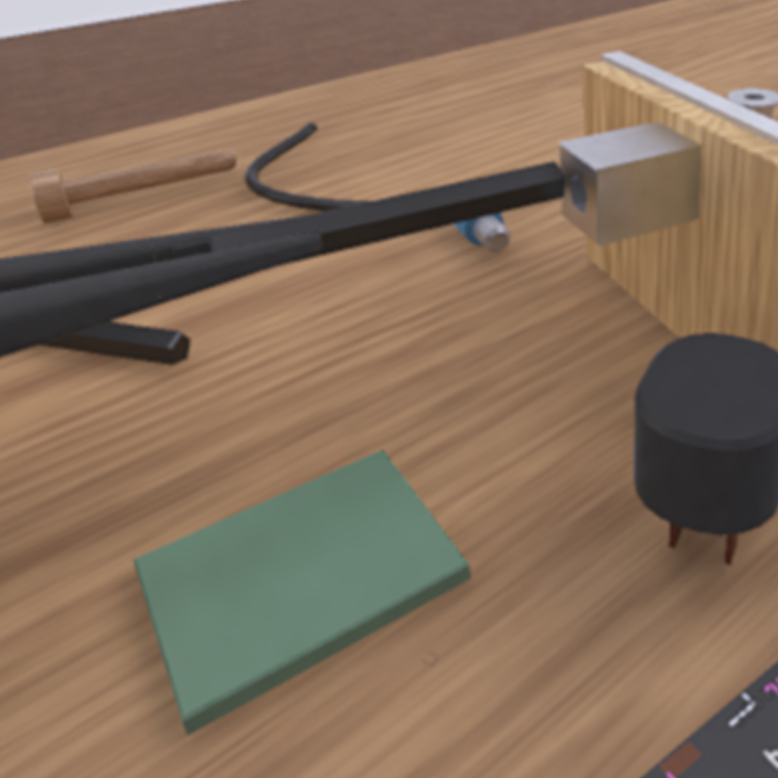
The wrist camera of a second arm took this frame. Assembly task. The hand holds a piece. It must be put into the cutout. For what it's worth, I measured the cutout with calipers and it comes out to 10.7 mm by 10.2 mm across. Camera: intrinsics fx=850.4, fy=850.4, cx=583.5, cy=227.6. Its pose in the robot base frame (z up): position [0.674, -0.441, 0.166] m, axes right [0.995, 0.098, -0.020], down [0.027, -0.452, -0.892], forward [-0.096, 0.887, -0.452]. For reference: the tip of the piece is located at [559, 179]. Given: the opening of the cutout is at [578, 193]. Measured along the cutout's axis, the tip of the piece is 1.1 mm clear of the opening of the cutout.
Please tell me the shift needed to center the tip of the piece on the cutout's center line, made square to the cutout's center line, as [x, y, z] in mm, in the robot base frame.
[4.9, -7.4, -1.0]
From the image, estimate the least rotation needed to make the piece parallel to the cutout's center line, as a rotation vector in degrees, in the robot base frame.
[0, 0, 0]
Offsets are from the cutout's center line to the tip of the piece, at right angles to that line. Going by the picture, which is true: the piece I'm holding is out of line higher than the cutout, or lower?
higher
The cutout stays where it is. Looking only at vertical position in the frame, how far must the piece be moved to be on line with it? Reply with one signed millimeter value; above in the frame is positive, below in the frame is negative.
-4.9 mm
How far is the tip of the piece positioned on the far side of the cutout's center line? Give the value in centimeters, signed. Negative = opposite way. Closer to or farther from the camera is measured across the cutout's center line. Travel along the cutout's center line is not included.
0.74
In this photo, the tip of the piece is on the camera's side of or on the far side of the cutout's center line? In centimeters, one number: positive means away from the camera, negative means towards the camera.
0.74
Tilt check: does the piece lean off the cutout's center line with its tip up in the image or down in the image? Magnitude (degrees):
0 degrees
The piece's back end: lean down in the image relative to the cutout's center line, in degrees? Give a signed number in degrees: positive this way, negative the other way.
0
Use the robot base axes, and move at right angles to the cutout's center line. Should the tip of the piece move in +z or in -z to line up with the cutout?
-z
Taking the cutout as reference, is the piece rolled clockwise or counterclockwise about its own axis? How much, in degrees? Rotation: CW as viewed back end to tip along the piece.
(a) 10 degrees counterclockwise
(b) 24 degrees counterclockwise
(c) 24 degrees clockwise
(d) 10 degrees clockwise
a
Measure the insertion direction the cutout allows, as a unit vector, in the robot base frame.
[0.83, 0.56, 0.00]
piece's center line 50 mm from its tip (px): [379, 220]
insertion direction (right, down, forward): [0.88, -0.23, 0.41]
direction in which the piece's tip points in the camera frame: [0.88, -0.23, 0.41]
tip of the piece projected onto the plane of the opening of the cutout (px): [562, 178]
